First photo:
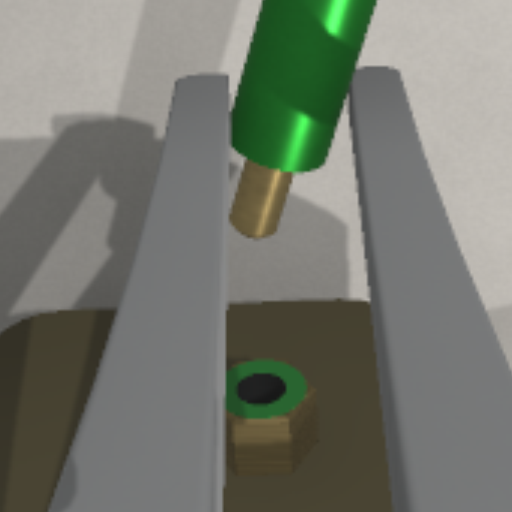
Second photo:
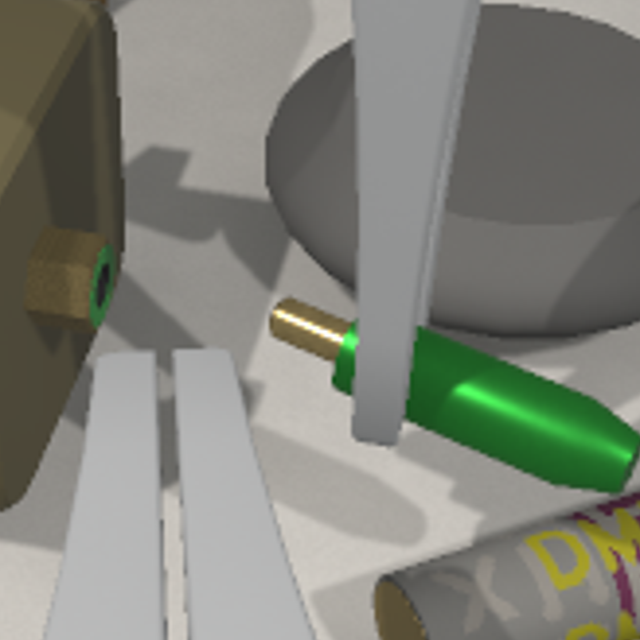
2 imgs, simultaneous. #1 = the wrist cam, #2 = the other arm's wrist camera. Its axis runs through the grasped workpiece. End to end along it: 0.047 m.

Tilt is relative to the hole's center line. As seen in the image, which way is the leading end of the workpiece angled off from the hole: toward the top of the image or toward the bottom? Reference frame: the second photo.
top
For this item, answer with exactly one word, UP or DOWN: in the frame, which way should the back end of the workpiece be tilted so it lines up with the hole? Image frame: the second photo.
UP
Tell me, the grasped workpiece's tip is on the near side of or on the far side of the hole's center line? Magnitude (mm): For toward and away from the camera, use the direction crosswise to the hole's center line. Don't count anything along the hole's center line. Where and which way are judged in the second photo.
0 mm
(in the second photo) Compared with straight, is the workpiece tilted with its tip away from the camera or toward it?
It's tilted with its tip away from the camera.
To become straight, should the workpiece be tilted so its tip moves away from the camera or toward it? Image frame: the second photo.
It should be tilted so its tip moves toward the camera.
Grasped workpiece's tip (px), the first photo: [251, 228]
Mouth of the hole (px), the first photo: [261, 388]
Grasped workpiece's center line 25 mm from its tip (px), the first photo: [311, 28]
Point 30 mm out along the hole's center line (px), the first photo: [247, 171]
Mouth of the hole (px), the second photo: [102, 285]
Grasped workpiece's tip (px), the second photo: [276, 314]
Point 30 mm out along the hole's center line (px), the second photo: [335, 324]
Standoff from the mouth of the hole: 22 mm
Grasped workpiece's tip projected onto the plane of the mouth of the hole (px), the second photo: [102, 286]
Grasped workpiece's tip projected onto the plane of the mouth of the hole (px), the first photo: [261, 388]
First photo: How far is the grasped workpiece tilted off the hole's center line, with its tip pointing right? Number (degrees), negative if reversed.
-17
